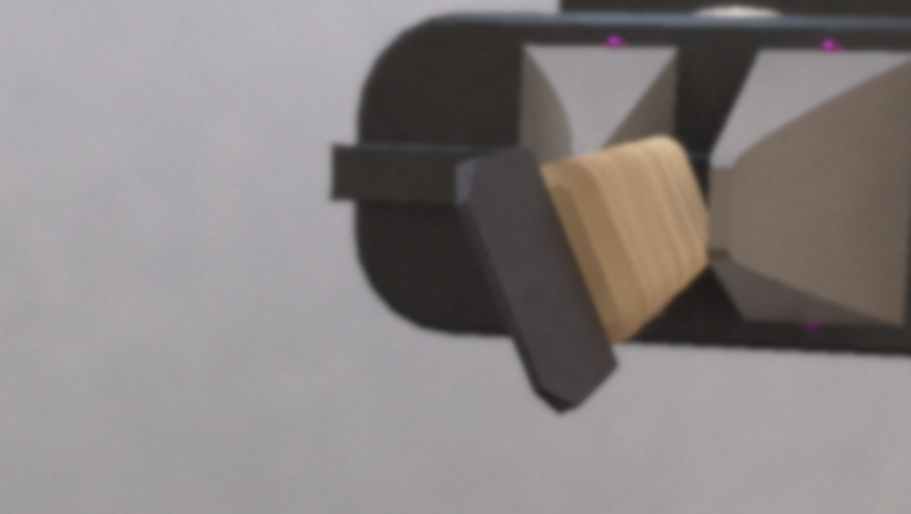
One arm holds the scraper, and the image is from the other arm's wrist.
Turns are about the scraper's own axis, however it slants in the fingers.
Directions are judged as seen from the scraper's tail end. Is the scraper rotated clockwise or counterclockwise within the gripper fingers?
clockwise
